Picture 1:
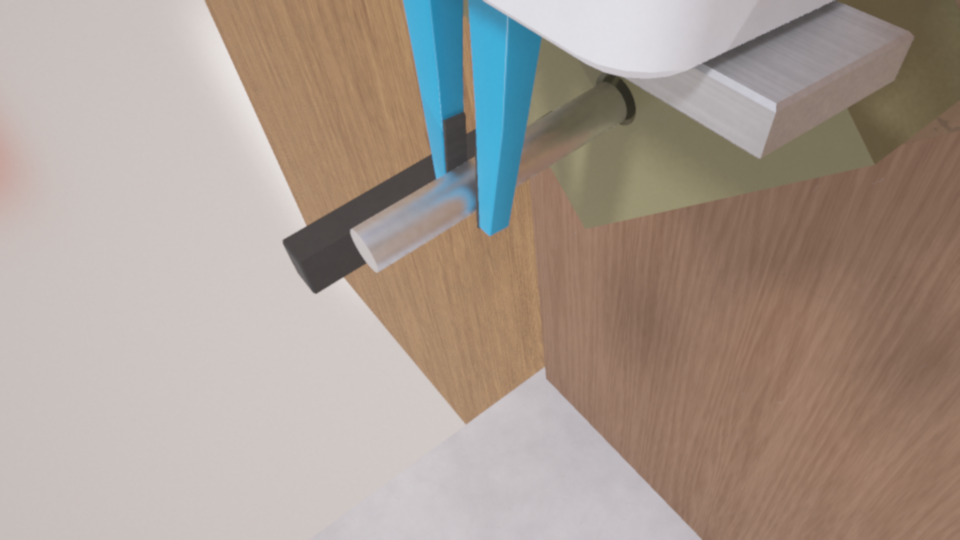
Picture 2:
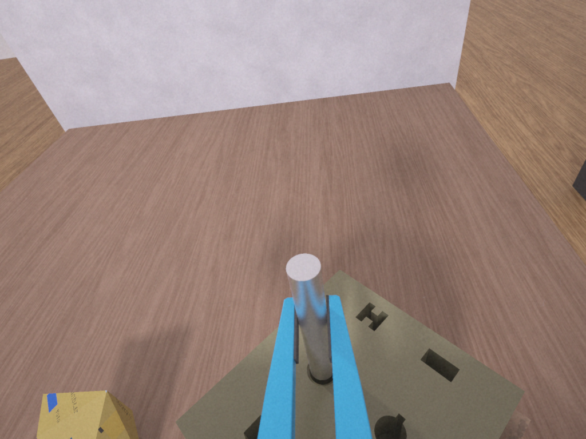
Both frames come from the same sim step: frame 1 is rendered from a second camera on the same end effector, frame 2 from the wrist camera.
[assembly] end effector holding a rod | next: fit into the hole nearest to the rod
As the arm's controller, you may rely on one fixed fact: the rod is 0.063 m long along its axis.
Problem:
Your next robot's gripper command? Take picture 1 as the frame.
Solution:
It's lined up and straight, so push it straight in.
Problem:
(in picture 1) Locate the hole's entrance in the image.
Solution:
(615, 99)
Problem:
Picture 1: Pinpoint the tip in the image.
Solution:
(611, 102)
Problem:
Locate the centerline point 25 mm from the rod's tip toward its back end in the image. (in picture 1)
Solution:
(520, 157)
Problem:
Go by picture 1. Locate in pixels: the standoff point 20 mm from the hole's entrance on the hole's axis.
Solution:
(544, 142)
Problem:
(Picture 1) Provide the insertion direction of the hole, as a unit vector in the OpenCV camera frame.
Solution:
[0.79, -0.52, 0.31]
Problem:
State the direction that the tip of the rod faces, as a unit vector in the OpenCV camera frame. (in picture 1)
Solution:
[0.80, -0.52, 0.31]
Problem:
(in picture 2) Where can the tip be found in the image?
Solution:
(322, 367)
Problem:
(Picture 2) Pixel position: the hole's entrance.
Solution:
(322, 369)
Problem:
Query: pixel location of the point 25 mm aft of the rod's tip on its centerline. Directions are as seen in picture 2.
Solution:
(316, 336)
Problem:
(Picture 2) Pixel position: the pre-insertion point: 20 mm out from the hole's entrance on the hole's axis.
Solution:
(317, 345)
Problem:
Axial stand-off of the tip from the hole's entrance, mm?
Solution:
1 mm
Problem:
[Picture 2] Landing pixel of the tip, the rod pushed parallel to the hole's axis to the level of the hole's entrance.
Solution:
(322, 369)
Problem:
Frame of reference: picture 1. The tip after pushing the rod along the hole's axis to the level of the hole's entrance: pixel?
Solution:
(615, 100)
